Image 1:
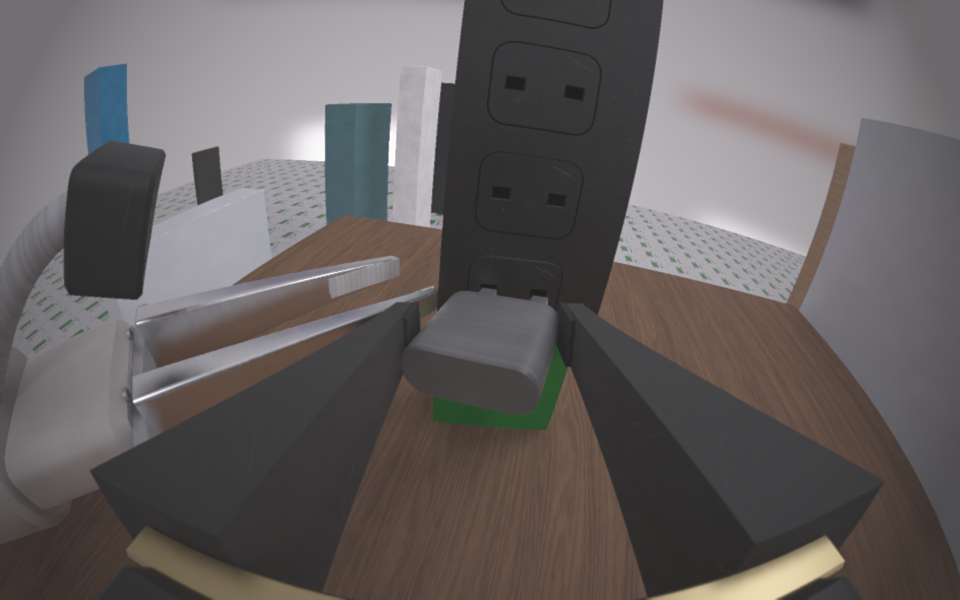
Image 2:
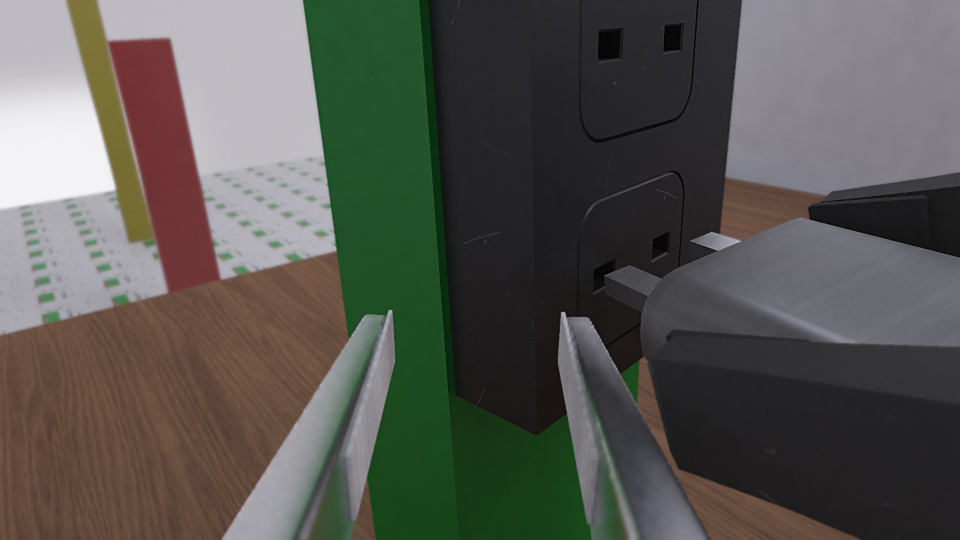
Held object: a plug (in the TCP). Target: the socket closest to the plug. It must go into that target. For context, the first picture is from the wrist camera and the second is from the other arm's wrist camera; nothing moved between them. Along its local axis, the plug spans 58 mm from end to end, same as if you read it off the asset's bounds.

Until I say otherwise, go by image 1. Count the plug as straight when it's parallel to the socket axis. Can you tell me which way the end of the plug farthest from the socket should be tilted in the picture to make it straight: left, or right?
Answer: Right

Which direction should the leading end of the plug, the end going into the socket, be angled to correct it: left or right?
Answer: left

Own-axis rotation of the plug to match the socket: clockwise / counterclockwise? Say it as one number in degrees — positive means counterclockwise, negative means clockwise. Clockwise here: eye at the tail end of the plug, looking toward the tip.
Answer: -6

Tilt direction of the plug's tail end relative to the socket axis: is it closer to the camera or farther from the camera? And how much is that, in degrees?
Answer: 5° closer

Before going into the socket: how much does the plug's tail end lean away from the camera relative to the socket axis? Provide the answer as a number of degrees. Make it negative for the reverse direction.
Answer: -5

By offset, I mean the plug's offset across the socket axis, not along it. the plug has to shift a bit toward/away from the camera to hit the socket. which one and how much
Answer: away, 1 mm

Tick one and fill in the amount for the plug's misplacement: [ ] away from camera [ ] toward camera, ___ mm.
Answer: Toward camera, 1 mm
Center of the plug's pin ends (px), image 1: (514,296)
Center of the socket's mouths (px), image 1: (513,292)
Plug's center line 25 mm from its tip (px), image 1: (497,326)
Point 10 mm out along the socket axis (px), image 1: (514,304)
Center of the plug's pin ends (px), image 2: (658,261)
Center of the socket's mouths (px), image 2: (634,260)
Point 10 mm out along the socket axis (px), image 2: (679,271)
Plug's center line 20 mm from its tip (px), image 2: (739,293)
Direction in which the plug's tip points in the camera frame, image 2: [-0.48, -0.29, 0.83]
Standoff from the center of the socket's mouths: 5 mm
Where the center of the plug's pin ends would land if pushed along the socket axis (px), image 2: (634,255)
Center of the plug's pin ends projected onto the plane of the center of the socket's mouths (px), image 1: (513,290)

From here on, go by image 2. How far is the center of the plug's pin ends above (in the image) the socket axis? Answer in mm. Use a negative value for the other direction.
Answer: +1

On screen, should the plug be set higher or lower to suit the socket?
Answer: lower
